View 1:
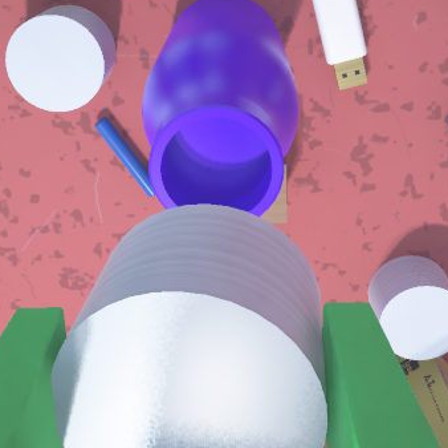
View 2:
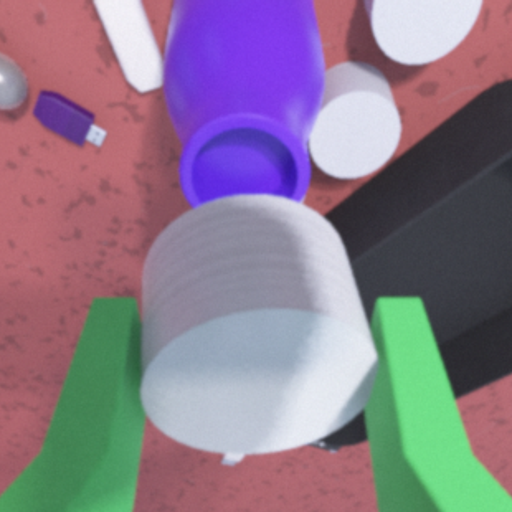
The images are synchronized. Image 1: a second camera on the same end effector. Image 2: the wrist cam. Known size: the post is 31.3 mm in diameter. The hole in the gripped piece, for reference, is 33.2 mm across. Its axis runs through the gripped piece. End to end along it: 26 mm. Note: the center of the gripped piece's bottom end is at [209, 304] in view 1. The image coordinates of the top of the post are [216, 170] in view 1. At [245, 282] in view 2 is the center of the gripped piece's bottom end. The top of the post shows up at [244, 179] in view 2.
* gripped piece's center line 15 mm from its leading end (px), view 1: [197, 361]
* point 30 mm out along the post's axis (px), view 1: [211, 232]
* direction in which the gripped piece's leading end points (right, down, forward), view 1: [0.11, -0.32, 0.94]
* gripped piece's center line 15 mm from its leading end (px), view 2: [254, 343]
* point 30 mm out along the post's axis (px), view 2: [245, 262]
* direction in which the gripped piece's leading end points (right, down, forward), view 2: [-0.10, -0.81, 0.58]
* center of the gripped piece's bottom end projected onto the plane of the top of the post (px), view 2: [244, 153]
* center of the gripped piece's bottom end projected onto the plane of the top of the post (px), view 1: [216, 196]
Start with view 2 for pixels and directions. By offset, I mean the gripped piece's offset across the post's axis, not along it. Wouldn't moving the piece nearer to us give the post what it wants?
No
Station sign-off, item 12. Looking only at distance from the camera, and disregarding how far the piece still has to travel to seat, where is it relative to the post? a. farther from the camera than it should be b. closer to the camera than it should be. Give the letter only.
b
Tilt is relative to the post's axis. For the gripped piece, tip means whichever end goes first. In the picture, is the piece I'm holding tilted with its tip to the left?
Yes
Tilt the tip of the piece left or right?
Right
